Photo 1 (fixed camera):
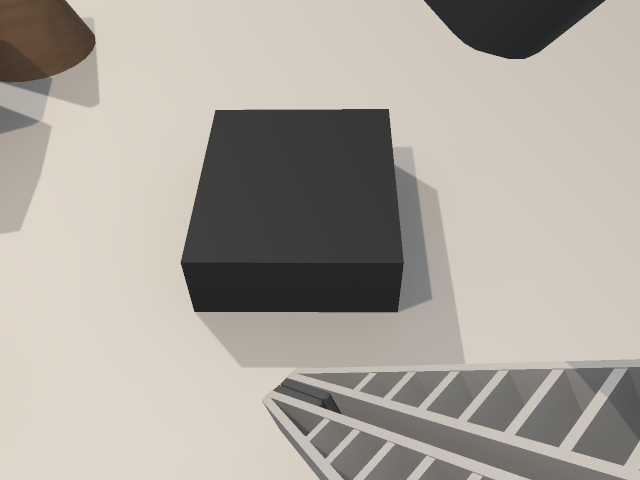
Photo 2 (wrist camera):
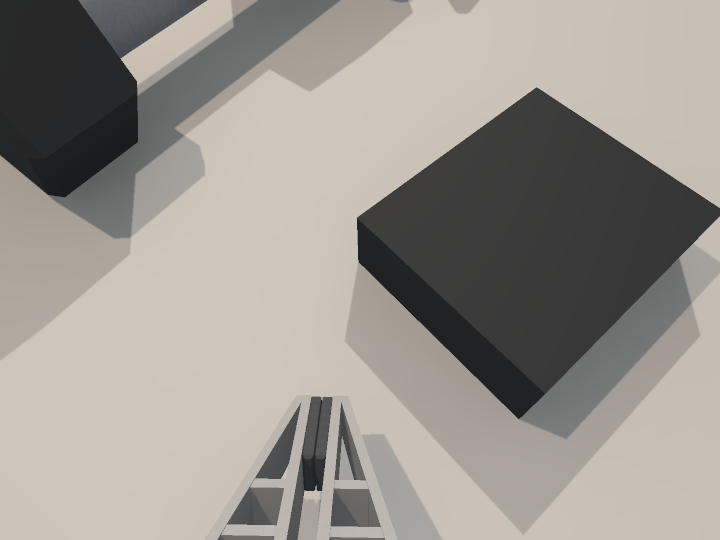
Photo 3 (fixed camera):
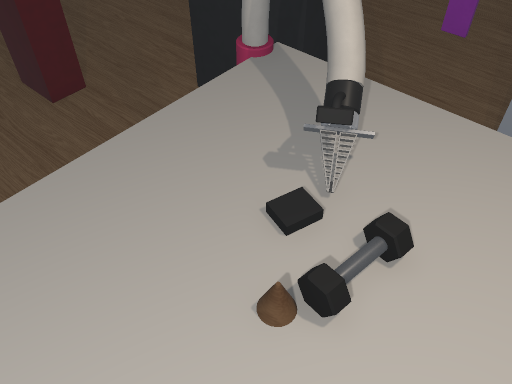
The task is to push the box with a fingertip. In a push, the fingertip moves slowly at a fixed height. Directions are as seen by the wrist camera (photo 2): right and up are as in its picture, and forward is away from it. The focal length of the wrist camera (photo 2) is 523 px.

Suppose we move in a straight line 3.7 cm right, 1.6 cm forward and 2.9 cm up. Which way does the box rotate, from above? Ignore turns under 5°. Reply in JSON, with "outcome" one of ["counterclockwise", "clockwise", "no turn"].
{"outcome": "no turn"}
